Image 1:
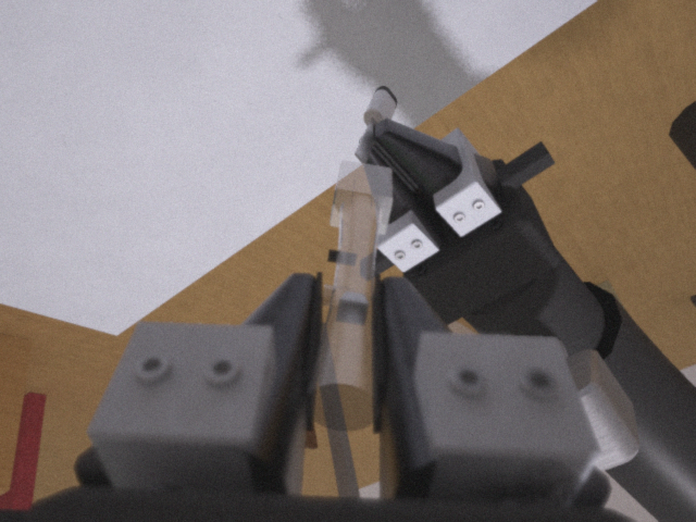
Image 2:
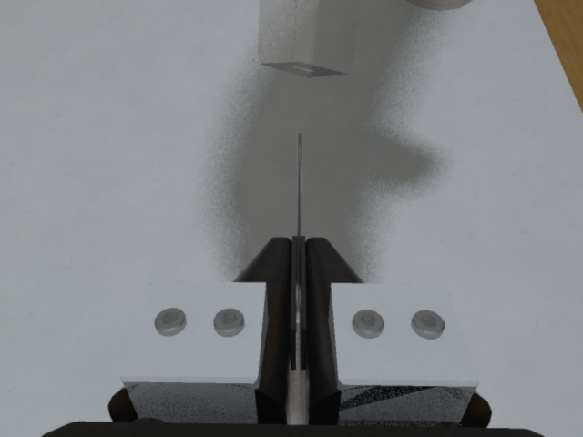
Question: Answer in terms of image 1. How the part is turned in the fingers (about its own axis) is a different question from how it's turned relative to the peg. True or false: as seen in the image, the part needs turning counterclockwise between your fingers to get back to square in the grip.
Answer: True

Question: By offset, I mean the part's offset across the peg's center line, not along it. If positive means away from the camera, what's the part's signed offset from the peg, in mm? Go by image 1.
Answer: +1.3 mm

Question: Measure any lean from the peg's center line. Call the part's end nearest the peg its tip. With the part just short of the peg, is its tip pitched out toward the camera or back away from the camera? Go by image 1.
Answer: Back away from the camera

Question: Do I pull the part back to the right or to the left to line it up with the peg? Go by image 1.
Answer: left

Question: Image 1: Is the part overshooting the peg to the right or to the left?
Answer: right

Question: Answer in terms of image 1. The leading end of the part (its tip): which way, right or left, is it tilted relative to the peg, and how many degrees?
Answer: Left, 5°

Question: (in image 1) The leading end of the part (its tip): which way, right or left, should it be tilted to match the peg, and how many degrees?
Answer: Right, 5°

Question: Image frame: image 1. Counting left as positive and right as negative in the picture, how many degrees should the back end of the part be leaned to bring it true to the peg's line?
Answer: 5°

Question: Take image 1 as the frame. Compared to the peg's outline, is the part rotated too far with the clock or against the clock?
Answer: against

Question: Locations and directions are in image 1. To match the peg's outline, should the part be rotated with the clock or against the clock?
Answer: with

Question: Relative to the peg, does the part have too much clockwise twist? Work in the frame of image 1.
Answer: No.
